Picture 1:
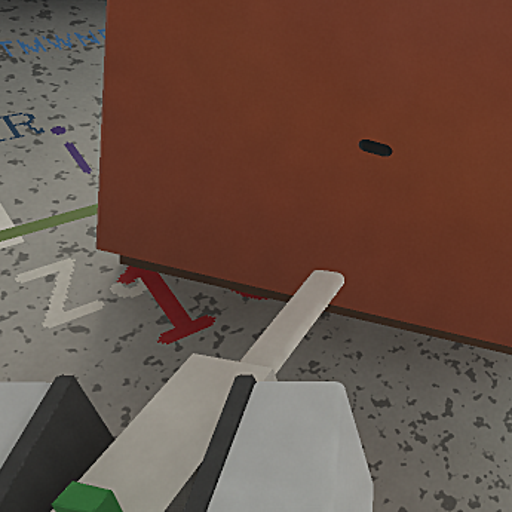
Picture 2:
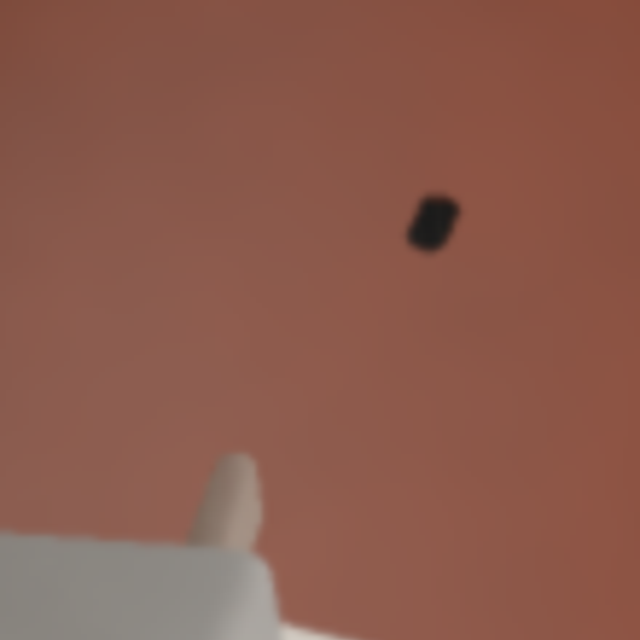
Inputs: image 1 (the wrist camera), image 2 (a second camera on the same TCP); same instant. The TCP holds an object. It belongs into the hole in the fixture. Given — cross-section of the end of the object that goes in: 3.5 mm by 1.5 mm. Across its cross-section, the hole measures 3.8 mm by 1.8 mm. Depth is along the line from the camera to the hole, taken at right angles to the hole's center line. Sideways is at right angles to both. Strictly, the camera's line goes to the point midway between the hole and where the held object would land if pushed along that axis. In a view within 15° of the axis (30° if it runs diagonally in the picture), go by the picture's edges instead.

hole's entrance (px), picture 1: [375, 148]
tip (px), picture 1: [329, 276]
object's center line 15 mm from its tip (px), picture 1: [237, 392]
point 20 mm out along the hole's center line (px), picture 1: [335, 277]
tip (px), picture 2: [239, 489]
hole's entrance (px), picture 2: [433, 223]
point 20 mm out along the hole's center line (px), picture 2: [316, 605]
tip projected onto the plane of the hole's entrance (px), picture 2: [347, 184]
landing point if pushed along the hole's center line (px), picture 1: [362, 172]
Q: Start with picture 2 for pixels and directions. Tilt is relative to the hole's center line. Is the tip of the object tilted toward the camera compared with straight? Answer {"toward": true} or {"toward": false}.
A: {"toward": false}
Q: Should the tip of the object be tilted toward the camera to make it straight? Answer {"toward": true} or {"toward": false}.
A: {"toward": true}
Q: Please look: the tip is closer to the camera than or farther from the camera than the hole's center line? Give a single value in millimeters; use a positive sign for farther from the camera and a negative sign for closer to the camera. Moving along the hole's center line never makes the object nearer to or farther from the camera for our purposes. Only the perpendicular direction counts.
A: -1
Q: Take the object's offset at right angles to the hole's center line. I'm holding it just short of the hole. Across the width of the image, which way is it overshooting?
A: To the left.
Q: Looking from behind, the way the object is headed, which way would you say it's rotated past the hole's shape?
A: Counterclockwise.
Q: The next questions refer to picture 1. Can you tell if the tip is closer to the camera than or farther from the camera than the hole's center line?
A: farther
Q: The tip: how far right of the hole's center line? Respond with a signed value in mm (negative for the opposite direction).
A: -1
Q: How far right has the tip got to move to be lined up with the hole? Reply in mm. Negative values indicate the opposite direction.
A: 1
